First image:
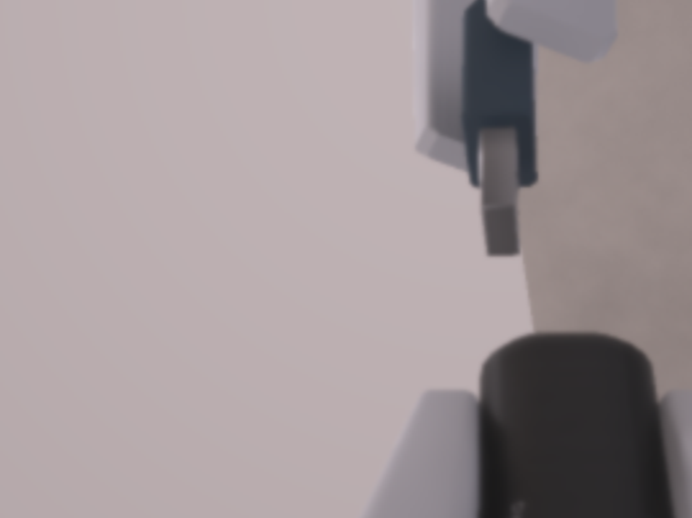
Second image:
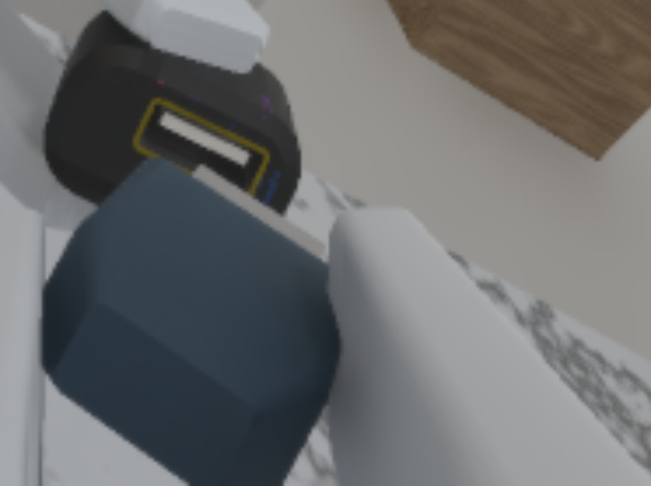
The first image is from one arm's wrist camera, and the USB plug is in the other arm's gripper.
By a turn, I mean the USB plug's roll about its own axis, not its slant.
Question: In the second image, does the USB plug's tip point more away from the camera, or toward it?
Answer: away
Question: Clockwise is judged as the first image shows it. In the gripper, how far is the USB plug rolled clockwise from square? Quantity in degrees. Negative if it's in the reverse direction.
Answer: -29
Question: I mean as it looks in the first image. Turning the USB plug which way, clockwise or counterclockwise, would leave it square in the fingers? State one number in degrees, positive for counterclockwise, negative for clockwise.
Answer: -29
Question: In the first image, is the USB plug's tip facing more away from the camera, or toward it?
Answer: toward
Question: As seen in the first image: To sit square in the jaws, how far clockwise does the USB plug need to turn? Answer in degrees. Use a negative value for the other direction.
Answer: 29
